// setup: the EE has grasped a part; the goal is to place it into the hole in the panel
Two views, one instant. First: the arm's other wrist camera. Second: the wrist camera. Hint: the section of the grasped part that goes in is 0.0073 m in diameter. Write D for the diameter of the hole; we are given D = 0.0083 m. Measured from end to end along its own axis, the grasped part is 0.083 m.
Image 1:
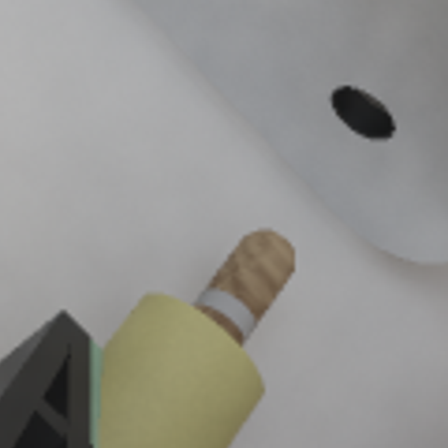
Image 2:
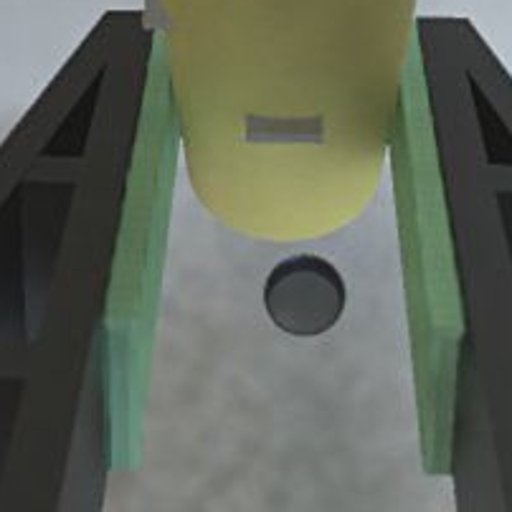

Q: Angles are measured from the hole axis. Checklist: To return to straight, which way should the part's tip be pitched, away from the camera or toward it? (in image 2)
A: The tip should be pitched 6° toward the camera.
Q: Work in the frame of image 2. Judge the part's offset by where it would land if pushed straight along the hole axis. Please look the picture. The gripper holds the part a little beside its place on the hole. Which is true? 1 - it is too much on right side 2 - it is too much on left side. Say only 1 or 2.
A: 2
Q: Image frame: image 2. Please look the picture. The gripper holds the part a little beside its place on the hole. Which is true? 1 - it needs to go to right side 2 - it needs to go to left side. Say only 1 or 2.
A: 1
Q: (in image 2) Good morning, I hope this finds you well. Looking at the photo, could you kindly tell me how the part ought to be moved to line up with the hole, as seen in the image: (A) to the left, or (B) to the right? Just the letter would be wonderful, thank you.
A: B
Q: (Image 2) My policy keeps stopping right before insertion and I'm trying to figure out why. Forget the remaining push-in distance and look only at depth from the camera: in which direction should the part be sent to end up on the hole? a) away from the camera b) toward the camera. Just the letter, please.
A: b
